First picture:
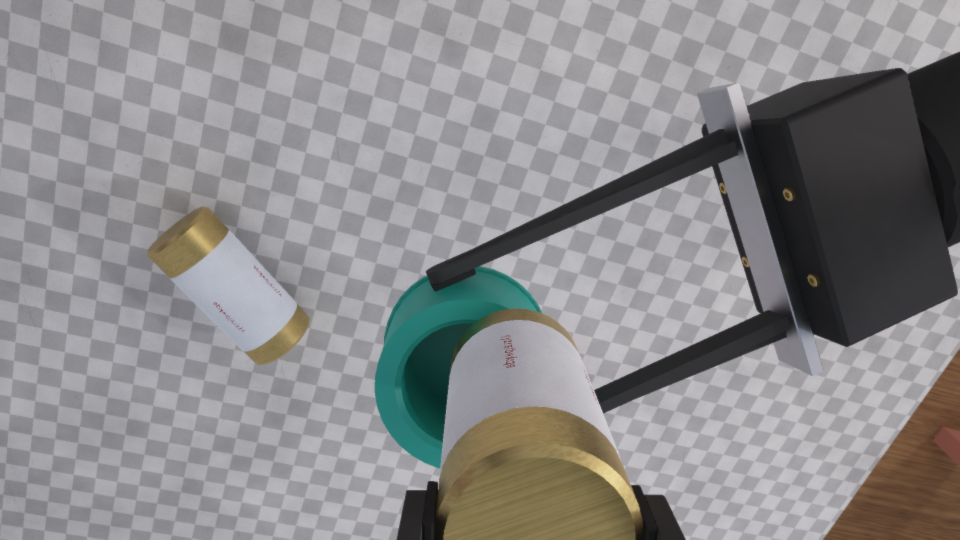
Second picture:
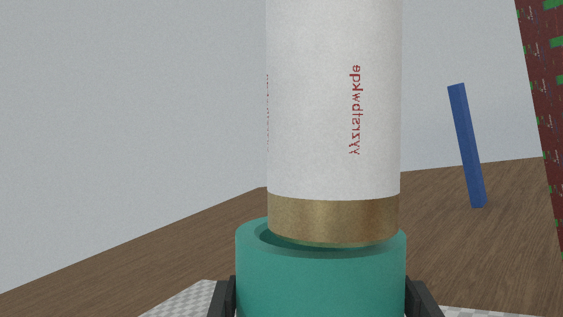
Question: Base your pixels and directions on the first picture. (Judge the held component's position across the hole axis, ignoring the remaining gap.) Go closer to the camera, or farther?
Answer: Farther.
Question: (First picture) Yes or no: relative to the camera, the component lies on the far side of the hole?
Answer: No
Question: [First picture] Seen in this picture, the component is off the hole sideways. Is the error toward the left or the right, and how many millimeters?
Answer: Toward the right, 17 mm
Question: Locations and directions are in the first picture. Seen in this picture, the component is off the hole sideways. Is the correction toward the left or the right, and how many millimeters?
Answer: Toward the left, 17 mm
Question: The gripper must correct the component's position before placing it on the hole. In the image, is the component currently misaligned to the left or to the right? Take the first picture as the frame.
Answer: To the right
